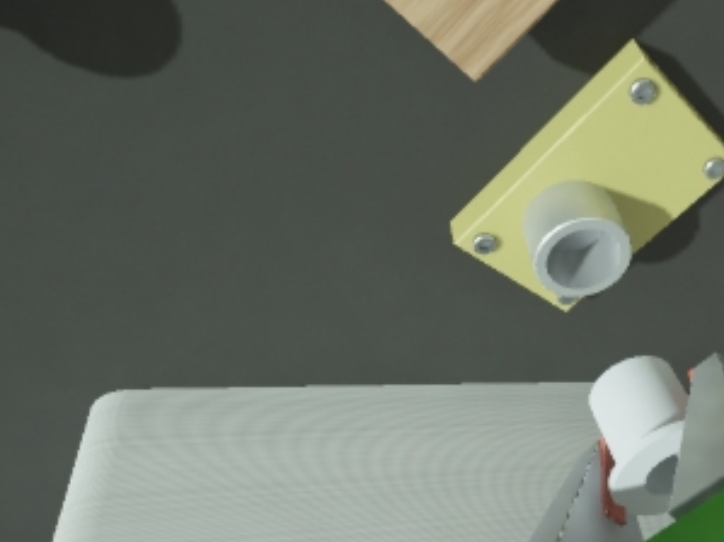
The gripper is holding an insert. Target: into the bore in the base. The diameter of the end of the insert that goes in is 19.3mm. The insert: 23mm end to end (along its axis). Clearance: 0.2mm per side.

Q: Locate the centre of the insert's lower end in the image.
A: (631, 389)
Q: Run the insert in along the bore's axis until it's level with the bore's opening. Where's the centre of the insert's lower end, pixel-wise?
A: (584, 259)
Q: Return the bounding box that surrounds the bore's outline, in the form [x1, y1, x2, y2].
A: [546, 228, 621, 289]
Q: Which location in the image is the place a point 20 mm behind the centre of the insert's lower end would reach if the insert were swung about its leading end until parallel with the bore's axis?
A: (660, 466)
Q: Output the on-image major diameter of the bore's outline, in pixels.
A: 77 px
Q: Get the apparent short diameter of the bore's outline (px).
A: 58 px
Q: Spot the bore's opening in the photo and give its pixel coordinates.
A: (584, 260)
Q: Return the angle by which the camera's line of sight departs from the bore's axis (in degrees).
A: 42 degrees
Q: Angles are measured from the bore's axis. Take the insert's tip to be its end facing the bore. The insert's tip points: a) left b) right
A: a
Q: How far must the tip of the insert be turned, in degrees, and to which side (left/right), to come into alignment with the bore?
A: 6 degrees, right
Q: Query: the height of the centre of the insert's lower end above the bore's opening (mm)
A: 43.8 mm
